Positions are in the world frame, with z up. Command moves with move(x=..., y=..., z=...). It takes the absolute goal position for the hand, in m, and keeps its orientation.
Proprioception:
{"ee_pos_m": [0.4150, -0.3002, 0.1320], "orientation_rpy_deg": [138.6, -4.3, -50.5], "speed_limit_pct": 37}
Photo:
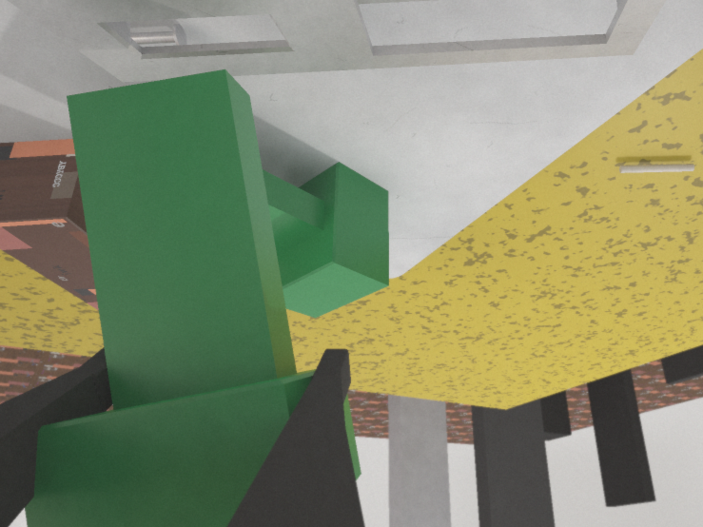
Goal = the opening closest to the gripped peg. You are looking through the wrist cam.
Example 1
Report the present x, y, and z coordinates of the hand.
[0.4150, -0.3002, 0.1320]
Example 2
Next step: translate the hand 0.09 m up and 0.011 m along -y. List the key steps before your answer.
Now at [0.4150, -0.3002, 0.1320]
Move by [0.0000, -0.0110, 0.0900]
x: 0.4150 + 0.0000 = 0.4150
y: -0.3002 - 0.0110 = -0.3112
z: 0.1320 + 0.0900 = 0.2220
Answer: move(x=0.4150, y=-0.3112, z=0.2220)
